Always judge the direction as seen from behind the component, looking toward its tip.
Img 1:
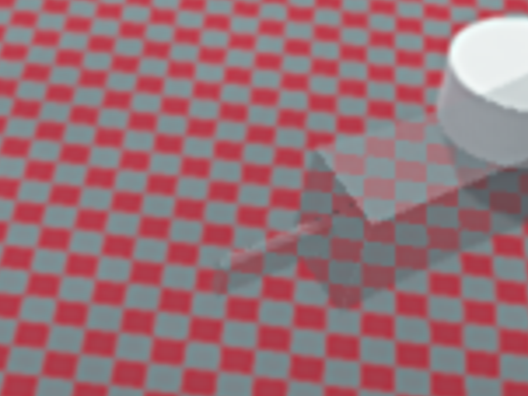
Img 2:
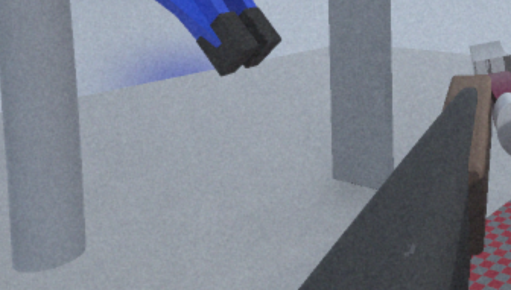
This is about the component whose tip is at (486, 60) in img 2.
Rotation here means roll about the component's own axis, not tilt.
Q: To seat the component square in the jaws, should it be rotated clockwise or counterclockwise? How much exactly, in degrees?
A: clockwise, 10 deg
